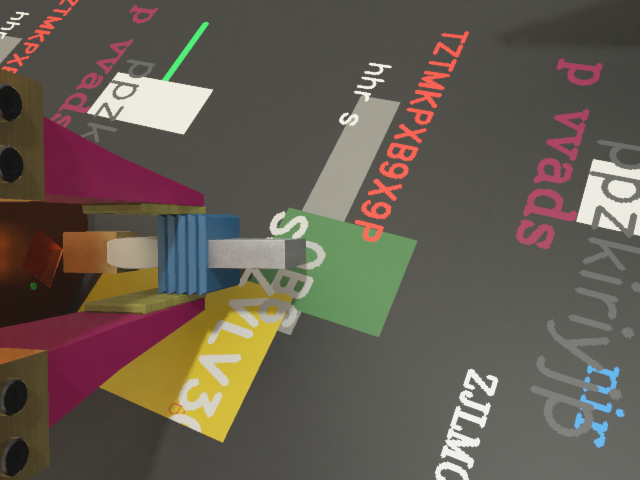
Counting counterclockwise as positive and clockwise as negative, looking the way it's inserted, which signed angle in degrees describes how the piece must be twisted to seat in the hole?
-33°

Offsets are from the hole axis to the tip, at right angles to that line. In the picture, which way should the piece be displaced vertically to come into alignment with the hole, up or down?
Down

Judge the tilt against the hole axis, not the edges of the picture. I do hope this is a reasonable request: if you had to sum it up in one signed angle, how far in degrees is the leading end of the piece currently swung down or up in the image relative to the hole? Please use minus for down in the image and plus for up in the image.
+2°

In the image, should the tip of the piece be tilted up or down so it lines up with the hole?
down

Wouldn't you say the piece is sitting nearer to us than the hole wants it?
No
